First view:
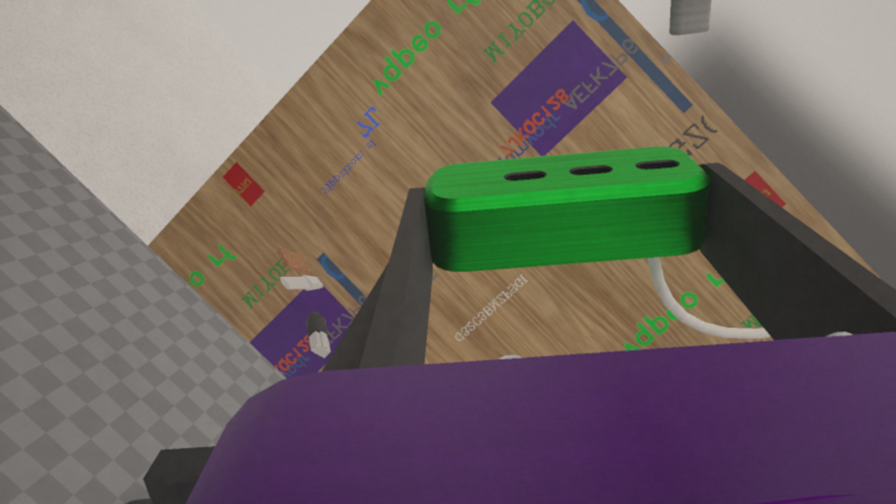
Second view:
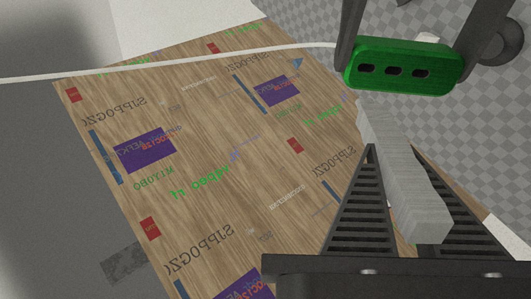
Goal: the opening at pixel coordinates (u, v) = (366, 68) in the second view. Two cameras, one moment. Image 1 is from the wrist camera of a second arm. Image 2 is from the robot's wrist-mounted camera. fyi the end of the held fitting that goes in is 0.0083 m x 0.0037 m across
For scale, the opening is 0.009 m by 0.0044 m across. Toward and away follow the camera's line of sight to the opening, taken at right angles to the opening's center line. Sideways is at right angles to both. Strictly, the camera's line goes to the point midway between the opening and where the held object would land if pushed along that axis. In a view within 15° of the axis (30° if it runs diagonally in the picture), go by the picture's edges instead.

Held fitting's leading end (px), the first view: [689, 32]
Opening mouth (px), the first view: [657, 164]
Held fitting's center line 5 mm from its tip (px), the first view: [690, 7]
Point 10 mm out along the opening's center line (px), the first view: [659, 121]
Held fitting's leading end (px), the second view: [363, 101]
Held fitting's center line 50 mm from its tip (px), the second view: [400, 174]
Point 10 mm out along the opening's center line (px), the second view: [371, 76]
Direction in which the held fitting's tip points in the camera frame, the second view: [-0.01, -0.63, 0.78]
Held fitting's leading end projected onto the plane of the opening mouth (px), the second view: [351, 76]
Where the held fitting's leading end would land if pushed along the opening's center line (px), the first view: [679, 153]
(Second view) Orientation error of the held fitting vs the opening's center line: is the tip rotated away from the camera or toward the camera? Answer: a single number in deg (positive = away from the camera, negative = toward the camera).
-1.3
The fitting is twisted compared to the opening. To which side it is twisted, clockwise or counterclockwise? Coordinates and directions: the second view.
Counterclockwise
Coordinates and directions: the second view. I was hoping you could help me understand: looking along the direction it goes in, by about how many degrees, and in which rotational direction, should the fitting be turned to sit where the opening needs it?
4.6° clockwise
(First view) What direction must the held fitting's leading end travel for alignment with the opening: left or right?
Left
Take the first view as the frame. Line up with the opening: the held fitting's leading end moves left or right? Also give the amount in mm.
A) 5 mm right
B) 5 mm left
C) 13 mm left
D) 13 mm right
B
